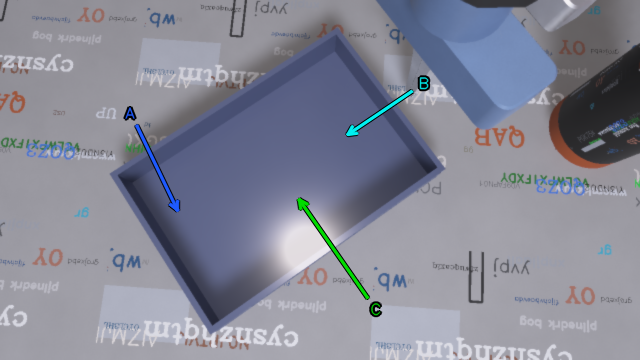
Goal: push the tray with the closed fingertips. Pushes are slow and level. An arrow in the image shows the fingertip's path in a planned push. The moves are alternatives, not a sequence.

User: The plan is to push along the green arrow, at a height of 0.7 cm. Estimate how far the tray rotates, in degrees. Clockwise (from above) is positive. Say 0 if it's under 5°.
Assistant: 0

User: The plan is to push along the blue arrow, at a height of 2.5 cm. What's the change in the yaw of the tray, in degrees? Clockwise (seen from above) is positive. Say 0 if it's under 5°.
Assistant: -20

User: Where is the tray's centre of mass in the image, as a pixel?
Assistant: [280, 177]
